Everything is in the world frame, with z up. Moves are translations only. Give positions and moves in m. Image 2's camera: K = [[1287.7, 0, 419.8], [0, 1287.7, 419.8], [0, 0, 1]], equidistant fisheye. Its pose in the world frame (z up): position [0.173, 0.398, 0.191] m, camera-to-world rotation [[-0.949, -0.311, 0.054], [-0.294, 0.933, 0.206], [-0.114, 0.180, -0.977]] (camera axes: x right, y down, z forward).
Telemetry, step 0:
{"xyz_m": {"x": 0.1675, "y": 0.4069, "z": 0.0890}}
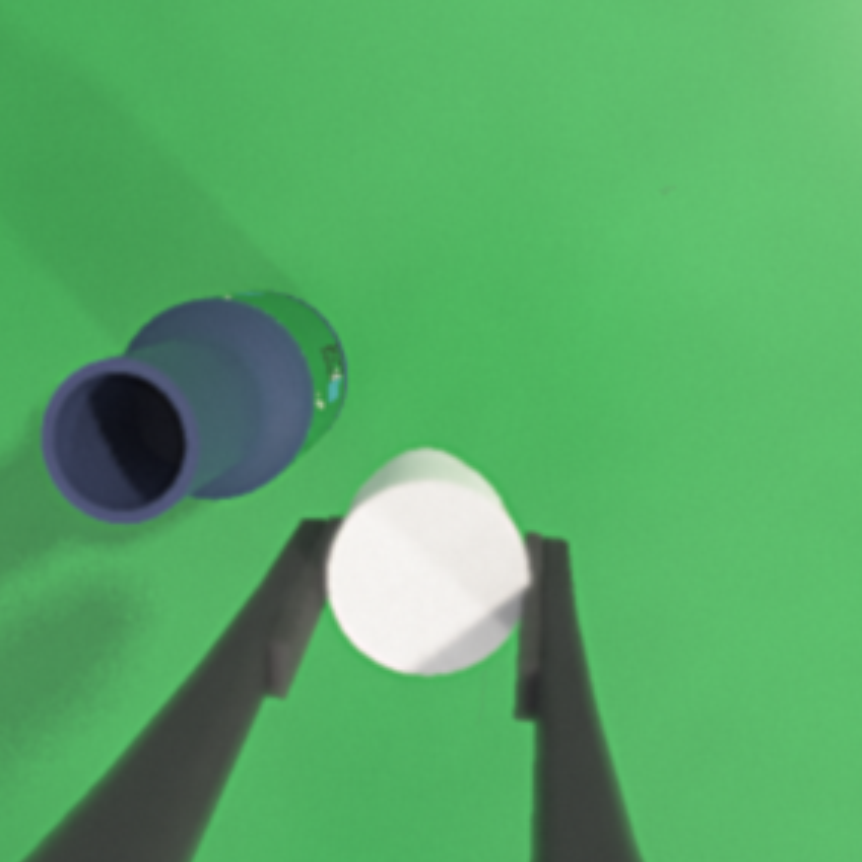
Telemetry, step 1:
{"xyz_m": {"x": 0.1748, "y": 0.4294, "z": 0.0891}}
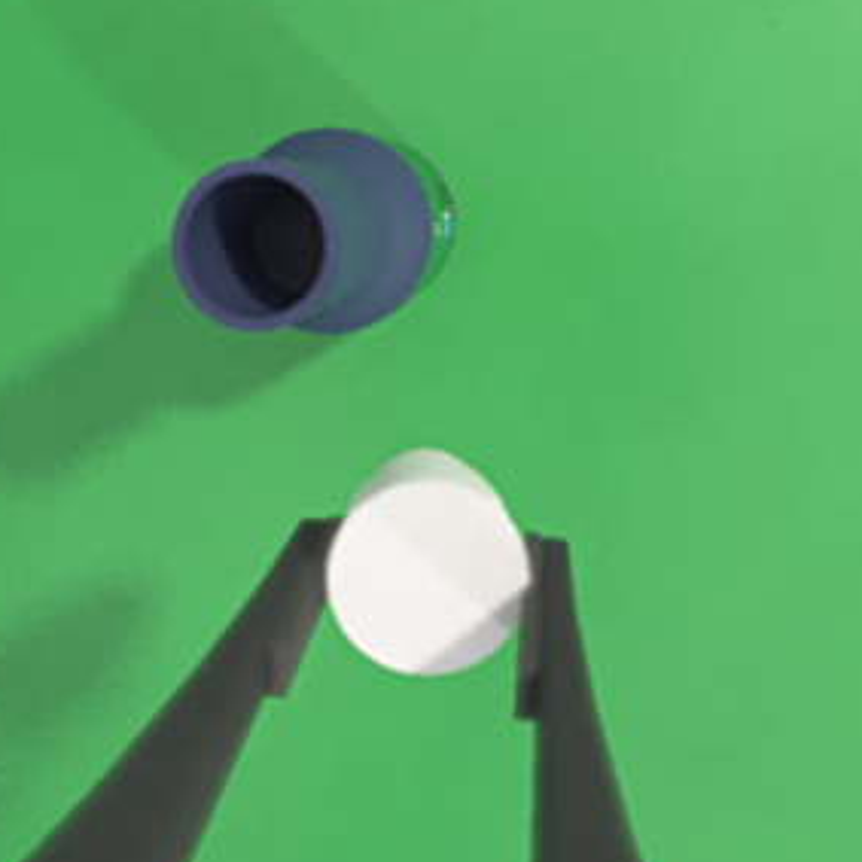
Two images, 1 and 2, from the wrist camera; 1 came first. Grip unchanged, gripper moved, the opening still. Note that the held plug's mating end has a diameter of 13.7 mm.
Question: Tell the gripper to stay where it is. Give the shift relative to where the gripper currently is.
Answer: {"x": 0.0000, "y": 0.0000, "z": 0.0000}
